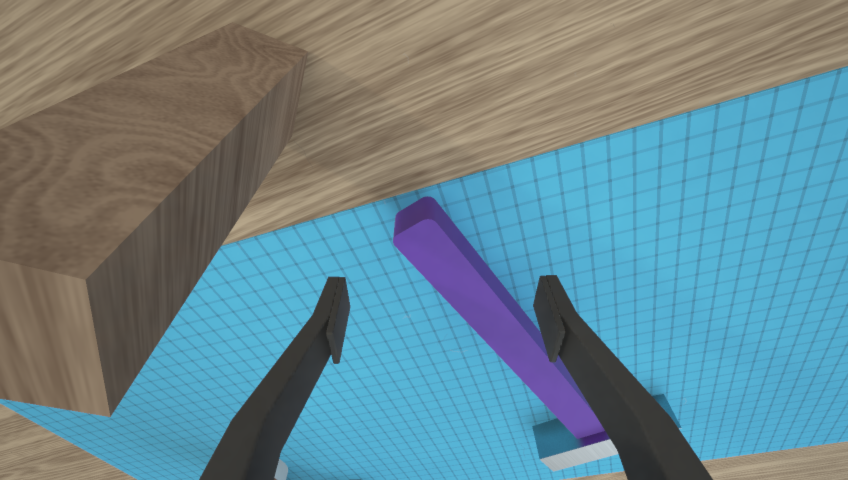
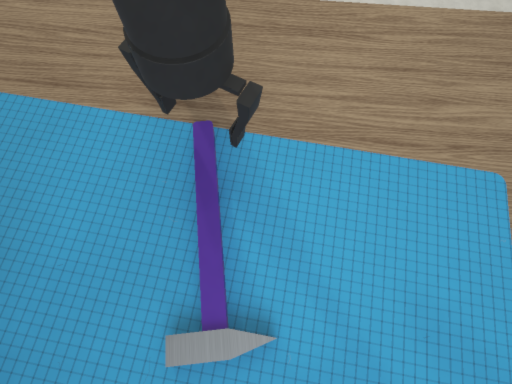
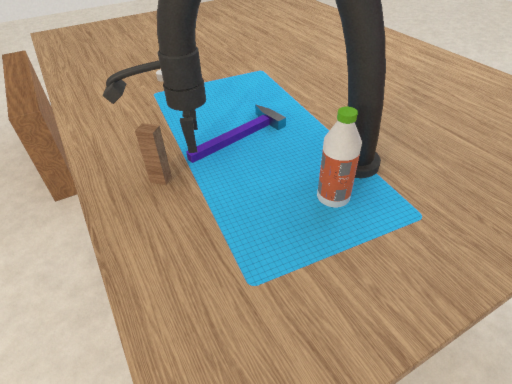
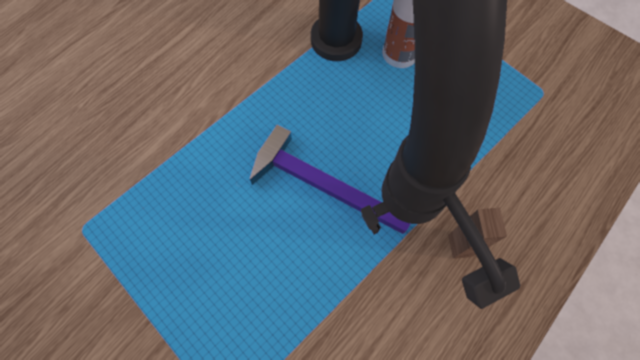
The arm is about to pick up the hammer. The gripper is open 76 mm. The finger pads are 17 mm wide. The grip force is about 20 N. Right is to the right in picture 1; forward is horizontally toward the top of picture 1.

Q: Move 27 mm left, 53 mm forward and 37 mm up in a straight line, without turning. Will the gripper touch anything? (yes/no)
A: yes
